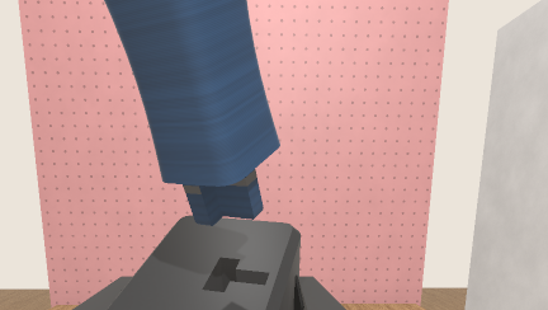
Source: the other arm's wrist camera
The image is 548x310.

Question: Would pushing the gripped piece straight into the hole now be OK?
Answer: Not yet. Swing the gripped piece's tail end 10 deg right, pivoting on its tip. Turn it 17 deg counterclockwise, as seen from its tail end. Shift the gripped piece 0.003 m towards the camera. Then slide it straight in.

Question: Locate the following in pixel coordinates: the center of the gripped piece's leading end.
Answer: (235,212)

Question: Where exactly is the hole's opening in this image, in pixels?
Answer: (239,275)

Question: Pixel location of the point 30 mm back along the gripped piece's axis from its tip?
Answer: (186,28)

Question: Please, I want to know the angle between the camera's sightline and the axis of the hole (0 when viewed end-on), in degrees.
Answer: 55 deg

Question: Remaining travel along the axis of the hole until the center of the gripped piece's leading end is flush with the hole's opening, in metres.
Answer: 0.012 m

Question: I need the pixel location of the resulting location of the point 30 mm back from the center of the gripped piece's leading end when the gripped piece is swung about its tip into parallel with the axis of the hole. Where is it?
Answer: (221,23)
